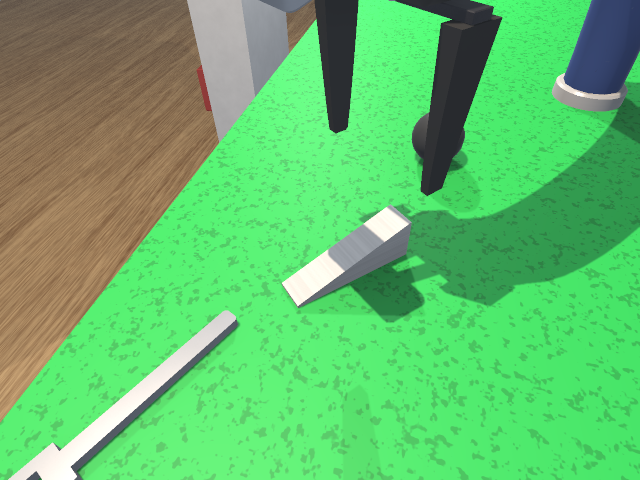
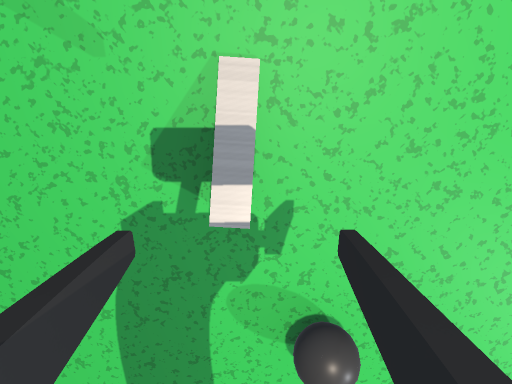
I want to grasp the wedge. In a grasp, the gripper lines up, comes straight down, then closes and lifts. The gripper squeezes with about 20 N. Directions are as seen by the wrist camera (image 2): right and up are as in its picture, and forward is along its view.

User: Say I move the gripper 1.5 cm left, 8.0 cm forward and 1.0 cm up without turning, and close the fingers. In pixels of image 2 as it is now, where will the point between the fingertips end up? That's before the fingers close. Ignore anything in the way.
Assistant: [224, 210]

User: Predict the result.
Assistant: It's held firmly, and lifts cleanly.
